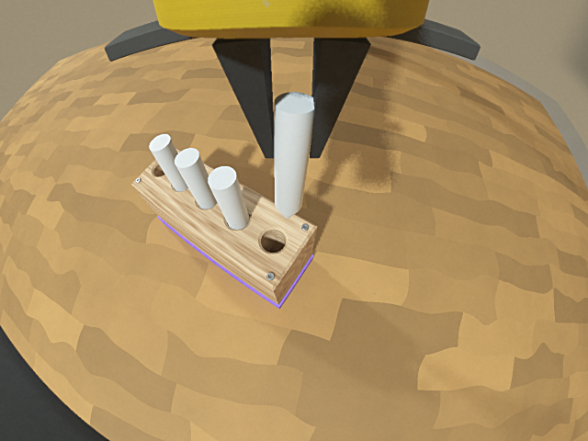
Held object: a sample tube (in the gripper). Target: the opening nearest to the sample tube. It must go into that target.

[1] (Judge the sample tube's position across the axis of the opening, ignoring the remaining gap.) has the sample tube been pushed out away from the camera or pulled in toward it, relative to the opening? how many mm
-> pushed out away from the camera, 9.6 mm
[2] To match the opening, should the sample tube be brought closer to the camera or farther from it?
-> Closer
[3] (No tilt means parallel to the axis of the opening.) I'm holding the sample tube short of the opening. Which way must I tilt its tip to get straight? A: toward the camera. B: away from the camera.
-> B
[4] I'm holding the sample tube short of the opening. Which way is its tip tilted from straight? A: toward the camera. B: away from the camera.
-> A
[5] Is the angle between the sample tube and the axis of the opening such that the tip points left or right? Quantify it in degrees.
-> 3 degrees left
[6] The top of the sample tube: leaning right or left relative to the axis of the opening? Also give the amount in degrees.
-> 3 degrees right
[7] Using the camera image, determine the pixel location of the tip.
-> [287, 215]
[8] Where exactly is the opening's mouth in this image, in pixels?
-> [273, 239]
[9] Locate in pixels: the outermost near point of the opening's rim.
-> [274, 251]
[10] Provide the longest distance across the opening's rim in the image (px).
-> 26
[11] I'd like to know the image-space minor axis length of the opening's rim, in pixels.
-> 23
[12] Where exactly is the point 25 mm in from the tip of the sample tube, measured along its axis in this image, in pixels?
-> [289, 188]
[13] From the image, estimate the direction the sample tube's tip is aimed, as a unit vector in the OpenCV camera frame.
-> [-0.05, 0.50, 0.86]
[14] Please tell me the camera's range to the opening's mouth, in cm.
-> 14.3 cm
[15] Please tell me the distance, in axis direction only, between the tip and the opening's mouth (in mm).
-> 9.3
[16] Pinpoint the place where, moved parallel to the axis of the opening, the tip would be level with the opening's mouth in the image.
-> [287, 223]
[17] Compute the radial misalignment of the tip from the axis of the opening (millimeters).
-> 13.6
